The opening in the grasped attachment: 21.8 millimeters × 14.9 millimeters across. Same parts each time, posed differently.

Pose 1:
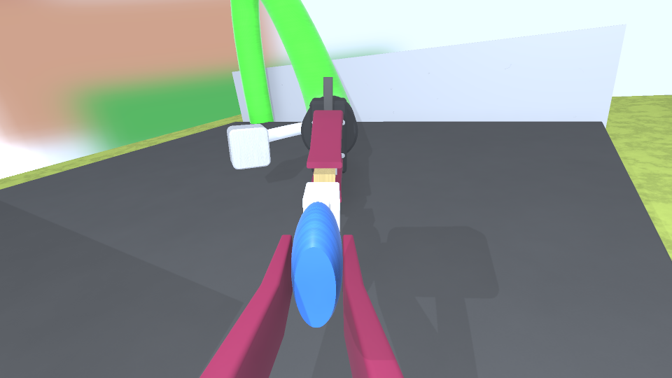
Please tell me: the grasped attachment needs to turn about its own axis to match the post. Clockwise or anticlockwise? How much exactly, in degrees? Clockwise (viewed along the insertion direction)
0°
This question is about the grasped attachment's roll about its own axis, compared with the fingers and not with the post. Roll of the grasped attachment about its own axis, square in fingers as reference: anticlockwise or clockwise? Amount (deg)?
0°
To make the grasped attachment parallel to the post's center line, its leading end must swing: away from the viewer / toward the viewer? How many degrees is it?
0°
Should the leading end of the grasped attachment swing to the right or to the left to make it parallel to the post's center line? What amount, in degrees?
0°
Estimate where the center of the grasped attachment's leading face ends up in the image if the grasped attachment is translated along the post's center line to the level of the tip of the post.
(324, 189)

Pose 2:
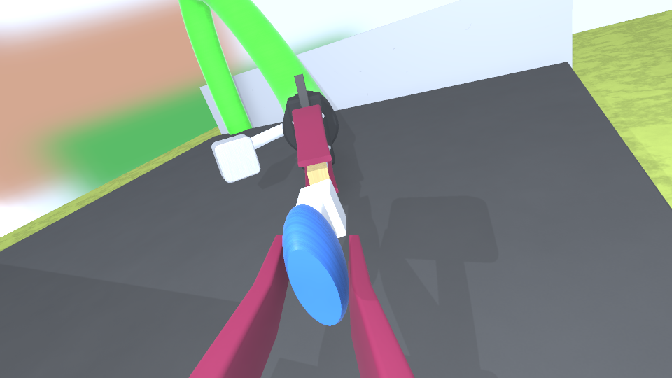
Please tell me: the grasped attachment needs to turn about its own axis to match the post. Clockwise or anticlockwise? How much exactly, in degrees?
clockwise, 10°
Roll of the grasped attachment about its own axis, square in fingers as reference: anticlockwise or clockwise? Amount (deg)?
anticlockwise, 21°
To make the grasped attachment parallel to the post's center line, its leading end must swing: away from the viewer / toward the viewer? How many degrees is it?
toward, 2°
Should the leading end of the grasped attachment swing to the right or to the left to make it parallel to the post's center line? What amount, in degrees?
left, 6°
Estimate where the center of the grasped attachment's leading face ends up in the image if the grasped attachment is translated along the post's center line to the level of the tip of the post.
(320, 183)
